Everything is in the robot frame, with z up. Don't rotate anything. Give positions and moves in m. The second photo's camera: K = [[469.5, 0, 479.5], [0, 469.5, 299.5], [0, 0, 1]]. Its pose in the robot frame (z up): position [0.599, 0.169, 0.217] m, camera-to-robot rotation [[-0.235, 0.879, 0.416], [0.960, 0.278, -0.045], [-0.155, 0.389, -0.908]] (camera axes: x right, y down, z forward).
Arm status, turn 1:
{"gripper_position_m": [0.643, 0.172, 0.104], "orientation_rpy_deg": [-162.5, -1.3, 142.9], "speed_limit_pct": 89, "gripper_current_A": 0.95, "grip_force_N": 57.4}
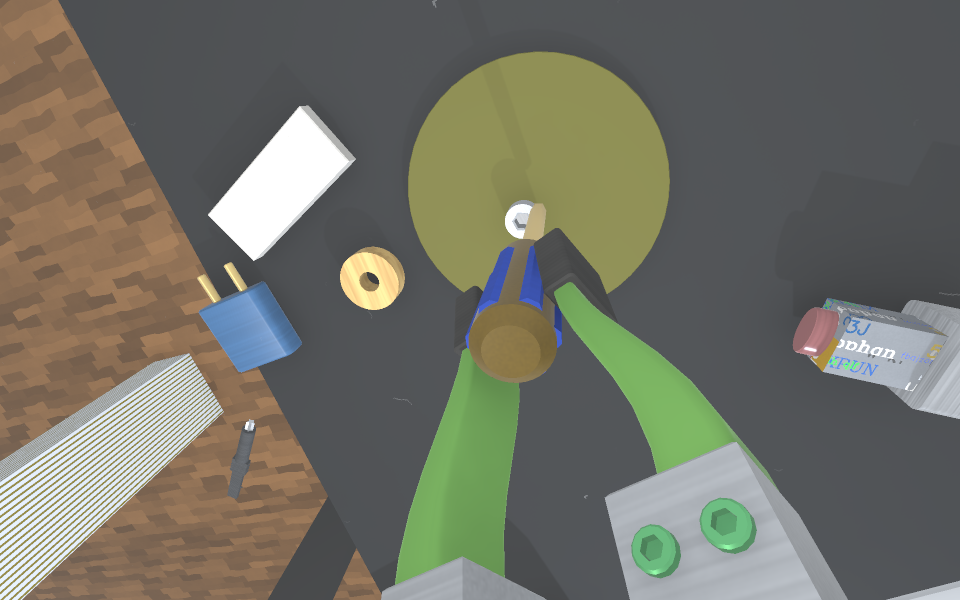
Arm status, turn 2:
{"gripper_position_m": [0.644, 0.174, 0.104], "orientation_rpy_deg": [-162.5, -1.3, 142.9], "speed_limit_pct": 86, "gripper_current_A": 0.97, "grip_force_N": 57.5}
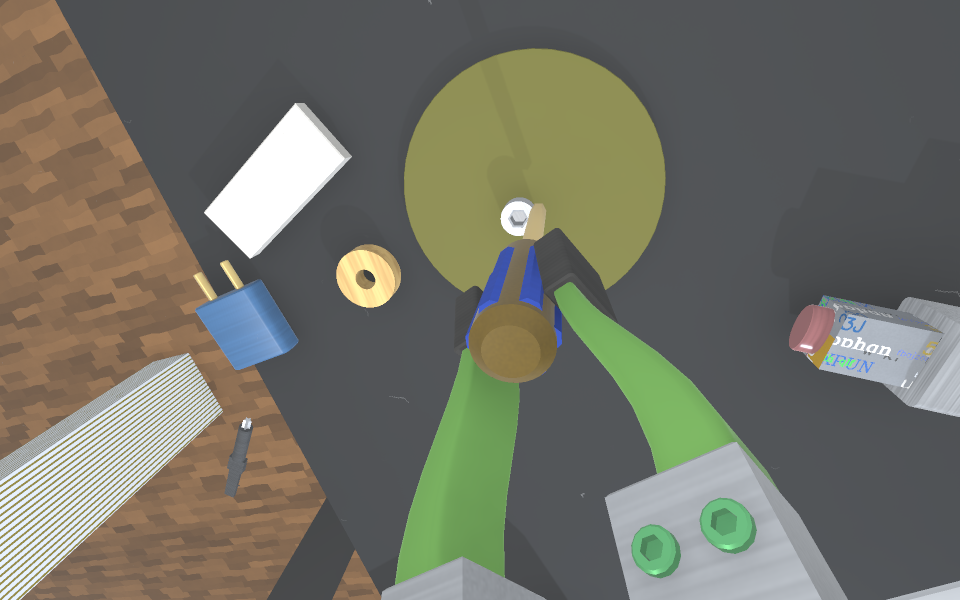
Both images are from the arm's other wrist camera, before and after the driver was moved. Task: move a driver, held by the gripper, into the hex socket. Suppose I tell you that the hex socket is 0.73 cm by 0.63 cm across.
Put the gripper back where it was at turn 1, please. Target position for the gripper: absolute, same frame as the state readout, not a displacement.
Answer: [0.643, 0.172, 0.104]
